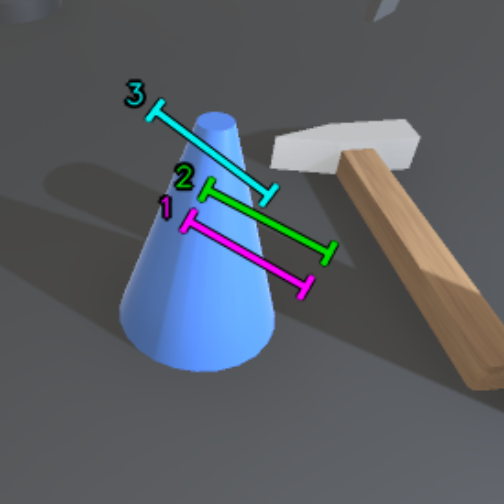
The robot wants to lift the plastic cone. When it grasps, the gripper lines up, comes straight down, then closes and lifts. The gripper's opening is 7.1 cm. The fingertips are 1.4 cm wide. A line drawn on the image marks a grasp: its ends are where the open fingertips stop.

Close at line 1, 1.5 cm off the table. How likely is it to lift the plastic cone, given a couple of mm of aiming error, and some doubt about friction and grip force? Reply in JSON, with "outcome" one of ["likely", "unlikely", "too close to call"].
{"outcome": "unlikely"}
